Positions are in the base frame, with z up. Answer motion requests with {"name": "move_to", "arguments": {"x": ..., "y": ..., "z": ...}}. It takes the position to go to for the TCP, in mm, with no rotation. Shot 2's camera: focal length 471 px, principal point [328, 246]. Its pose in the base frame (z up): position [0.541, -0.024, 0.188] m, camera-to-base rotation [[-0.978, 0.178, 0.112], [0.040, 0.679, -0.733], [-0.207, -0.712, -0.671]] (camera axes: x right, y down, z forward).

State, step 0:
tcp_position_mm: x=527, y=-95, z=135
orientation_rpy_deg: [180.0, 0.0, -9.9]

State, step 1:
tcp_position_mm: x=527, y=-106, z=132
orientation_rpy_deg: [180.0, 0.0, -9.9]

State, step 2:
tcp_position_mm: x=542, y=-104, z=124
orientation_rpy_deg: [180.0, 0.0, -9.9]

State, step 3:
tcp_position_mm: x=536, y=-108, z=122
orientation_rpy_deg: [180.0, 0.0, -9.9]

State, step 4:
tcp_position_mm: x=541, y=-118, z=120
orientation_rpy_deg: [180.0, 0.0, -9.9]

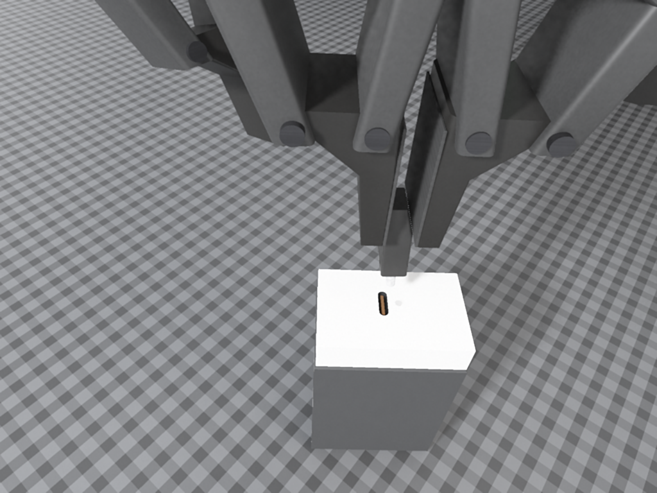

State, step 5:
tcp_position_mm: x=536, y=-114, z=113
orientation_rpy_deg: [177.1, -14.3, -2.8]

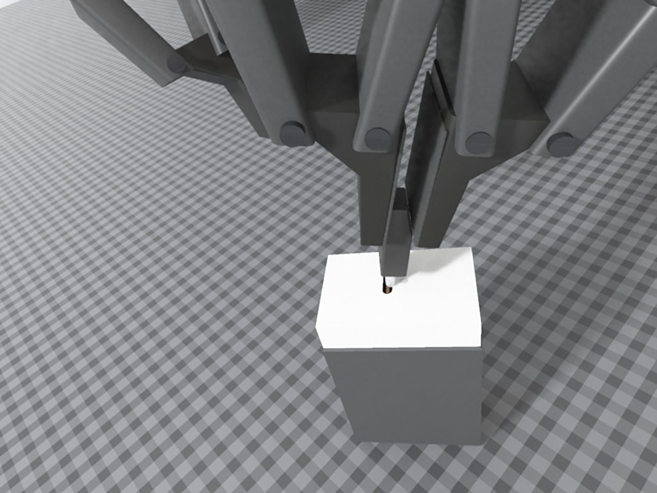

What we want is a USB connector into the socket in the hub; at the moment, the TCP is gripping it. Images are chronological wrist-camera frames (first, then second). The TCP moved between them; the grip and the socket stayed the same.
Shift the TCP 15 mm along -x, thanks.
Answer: {"name": "move_to", "arguments": {"x": 521, "y": -114, "z": 113}}
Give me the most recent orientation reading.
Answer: [177.1, -14.3, -2.8]
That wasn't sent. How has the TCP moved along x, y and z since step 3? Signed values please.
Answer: x=0, y=-6, z=-9
